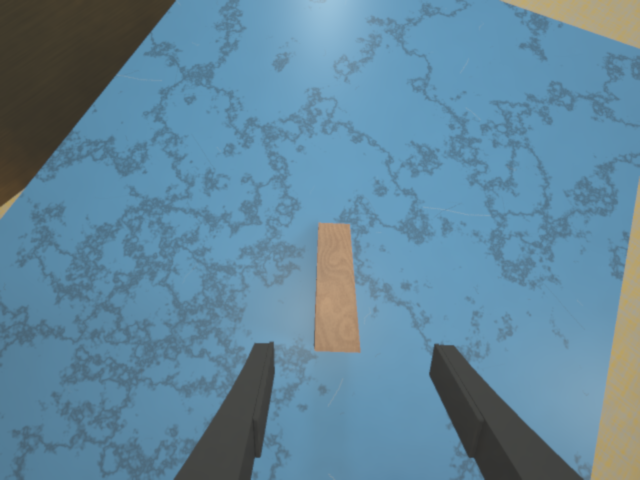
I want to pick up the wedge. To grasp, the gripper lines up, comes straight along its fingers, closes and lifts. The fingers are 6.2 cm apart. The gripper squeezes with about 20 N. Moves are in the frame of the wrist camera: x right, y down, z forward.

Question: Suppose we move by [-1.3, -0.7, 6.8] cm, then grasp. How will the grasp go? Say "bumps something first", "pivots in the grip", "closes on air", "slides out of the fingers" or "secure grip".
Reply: secure grip

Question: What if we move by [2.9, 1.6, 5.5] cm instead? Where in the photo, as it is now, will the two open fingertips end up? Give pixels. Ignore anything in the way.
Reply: [338, 347] and [445, 349]

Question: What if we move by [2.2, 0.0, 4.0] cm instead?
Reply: [328, 327] and [445, 329]
